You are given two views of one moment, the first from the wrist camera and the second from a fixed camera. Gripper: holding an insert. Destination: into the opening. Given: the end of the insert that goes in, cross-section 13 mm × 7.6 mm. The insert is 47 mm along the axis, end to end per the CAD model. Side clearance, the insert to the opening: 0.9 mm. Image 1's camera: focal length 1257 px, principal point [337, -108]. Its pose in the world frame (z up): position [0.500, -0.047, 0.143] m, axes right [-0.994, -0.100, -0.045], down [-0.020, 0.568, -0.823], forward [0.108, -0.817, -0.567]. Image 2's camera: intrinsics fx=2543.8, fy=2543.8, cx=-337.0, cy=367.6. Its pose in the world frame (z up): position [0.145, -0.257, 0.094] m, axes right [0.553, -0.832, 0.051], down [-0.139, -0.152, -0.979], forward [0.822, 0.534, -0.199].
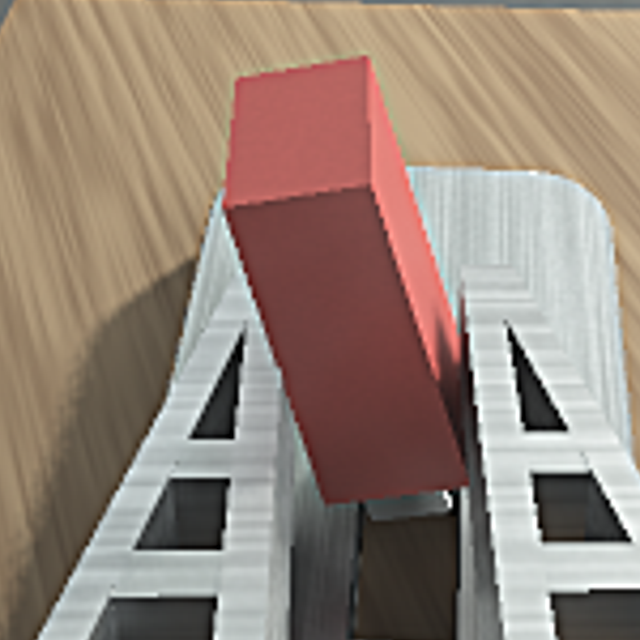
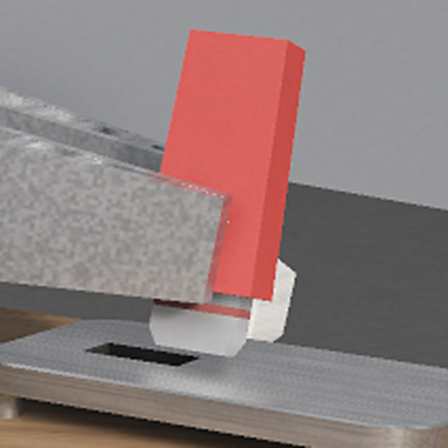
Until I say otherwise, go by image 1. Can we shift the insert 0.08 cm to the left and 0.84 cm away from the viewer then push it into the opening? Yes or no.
No. That move goes the wrong way. Swing the insert's top 10° to the right, pivoting on its tip. Twist it 6° clockwise, as seen from its top. Move the insert 0.08 cm to the left and 0.84 cm toward the viewer. Then guide it straight in.
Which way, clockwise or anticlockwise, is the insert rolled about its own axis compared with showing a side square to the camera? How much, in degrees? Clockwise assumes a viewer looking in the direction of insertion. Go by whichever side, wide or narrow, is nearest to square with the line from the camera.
clockwise, 15°
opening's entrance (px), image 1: [406, 560]
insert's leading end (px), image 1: [412, 466]
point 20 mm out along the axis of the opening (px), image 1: [403, 439]
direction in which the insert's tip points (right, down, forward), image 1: [0.22, 0.82, 0.53]
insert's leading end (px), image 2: [194, 350]
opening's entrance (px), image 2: [142, 354]
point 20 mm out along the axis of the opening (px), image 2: [153, 224]
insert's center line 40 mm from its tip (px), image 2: [239, 87]
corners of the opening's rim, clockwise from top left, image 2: [84, 351], [110, 343], [199, 357], [175, 365]
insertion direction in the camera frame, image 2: [-0.05, 0.98, 0.20]
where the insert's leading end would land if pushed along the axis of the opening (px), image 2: [193, 362]
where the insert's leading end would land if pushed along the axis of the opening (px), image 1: [412, 476]
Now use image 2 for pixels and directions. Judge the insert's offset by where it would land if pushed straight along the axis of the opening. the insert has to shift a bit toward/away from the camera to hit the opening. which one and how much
away, 3.3 mm
